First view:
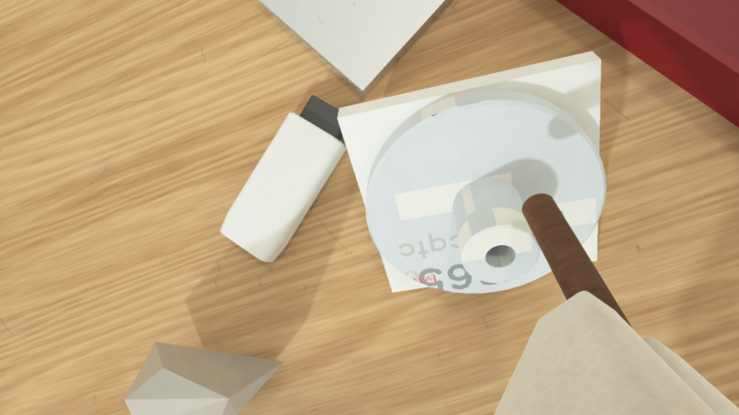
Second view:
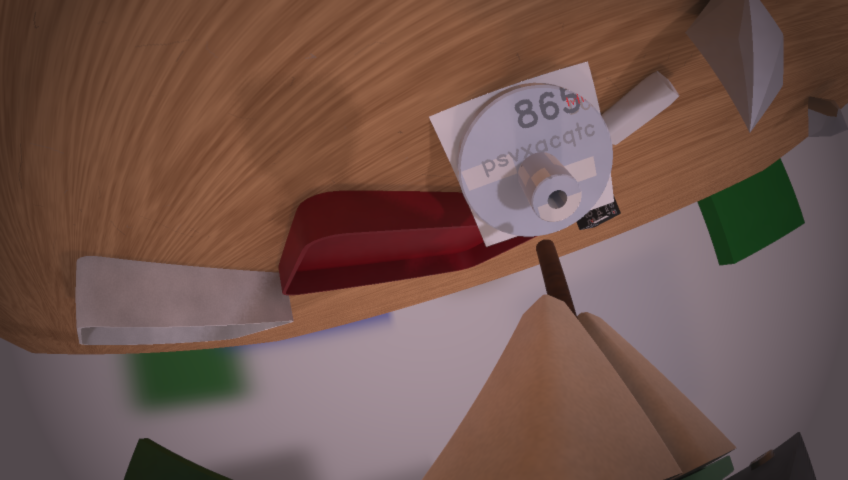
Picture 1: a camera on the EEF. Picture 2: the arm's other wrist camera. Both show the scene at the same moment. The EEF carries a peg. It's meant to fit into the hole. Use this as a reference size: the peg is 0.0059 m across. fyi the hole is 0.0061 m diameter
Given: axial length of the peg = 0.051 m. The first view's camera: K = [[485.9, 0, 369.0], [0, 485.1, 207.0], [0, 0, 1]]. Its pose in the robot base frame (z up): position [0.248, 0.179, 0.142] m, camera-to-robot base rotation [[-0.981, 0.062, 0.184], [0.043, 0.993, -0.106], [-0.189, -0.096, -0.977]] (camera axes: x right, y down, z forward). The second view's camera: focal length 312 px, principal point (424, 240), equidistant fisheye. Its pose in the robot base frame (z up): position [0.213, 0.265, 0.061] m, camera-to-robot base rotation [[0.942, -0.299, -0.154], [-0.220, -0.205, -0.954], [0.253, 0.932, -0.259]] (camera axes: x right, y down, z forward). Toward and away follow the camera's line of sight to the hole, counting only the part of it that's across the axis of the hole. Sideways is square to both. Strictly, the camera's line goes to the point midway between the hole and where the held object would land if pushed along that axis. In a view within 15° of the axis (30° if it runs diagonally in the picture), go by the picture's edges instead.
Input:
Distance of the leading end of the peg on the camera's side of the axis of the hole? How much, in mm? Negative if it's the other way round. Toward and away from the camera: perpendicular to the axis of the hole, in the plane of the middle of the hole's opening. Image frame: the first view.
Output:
11.7

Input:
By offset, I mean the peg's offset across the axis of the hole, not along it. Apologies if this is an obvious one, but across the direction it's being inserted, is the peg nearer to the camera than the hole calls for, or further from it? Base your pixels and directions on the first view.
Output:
nearer

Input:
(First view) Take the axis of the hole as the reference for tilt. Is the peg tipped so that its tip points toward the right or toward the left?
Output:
Its tip points toward the left.

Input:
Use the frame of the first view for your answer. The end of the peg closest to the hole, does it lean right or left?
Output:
It leans left.

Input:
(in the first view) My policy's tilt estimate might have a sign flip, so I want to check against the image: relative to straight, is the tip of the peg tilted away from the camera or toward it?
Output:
The tip is tilted toward the camera.

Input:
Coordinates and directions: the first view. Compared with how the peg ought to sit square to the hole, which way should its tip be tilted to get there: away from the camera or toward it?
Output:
Away from the camera

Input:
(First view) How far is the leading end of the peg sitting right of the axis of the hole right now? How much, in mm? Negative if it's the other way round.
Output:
9.7

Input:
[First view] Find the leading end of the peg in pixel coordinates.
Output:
(538, 206)

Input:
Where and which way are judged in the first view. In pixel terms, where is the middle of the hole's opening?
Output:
(500, 256)

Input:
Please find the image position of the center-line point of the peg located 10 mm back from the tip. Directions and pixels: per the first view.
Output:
(558, 242)

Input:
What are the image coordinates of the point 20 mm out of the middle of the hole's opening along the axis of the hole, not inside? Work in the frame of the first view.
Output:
(522, 333)

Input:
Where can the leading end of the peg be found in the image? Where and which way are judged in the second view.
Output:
(545, 247)

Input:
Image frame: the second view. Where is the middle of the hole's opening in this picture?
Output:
(557, 199)

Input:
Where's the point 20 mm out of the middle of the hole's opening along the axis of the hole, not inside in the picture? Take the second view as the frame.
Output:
(583, 240)

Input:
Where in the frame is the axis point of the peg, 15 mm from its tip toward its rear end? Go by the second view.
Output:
(554, 280)

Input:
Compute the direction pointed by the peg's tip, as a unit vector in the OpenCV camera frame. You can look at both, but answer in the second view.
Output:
[0.13, -0.57, 0.81]

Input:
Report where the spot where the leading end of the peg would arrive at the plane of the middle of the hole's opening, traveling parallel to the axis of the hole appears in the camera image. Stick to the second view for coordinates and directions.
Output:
(542, 242)

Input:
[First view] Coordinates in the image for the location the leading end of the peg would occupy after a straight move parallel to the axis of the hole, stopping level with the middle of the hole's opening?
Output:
(534, 198)

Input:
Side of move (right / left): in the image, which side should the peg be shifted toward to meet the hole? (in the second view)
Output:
Right

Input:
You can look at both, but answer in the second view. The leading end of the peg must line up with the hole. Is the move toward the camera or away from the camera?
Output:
toward
